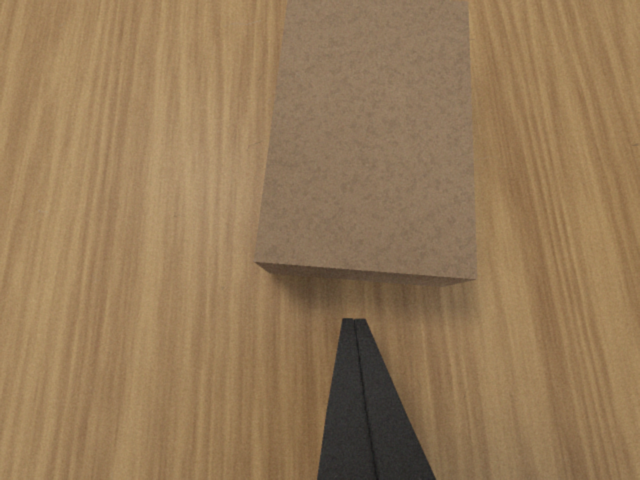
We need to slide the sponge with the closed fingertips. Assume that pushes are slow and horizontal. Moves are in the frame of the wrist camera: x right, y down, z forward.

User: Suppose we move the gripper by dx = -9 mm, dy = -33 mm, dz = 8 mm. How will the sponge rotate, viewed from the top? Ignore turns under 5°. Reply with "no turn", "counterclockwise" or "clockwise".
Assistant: clockwise

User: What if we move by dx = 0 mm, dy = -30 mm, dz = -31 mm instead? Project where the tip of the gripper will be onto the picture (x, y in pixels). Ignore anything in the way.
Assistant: (366, 243)
